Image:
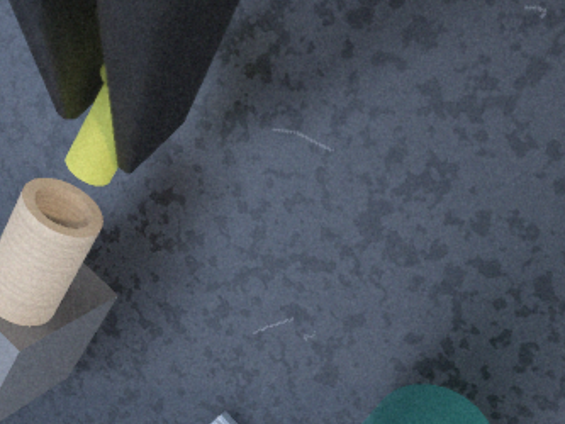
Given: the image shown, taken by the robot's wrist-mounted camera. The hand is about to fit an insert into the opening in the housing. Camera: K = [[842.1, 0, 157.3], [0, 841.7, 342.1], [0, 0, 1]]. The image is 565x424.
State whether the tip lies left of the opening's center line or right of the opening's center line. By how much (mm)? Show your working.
Tip at x=88, y=168, opening at x=63, y=207
Gap along the axis ≈ 10.5 mm
Pushed straight in, it lands at x=68, y=208
Its miss has a component of 4.9 px right
Scale that way ≈ 5.1 px/mm
Offset = 4.9 / 5.1 = 1.0 mm
Answer: 1.0 mm right
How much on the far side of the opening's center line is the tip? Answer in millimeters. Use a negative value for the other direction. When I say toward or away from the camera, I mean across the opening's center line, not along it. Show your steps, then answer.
Tip at x=88, y=168, opening at x=63, y=207
Gap along the axis ≈ 10.5 mm
Pushed straight in, it lands at x=68, y=208
Its miss has a component of 0.6 px away from the camera
Scale that way ≈ 2.86 px/mm
Offset = 0.6 / 2.86 = 0.2 mm
Answer: 0.2
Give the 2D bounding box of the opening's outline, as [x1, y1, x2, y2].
[34, 186, 91, 228]
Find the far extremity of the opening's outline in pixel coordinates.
x=71, y=191
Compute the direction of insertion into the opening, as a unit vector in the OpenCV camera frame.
[-0.44, 0.64, 0.63]
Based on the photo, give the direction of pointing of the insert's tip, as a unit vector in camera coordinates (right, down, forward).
[-0.46, 0.62, 0.63]
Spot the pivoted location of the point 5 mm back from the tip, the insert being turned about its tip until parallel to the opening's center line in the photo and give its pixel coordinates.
x=98, y=148
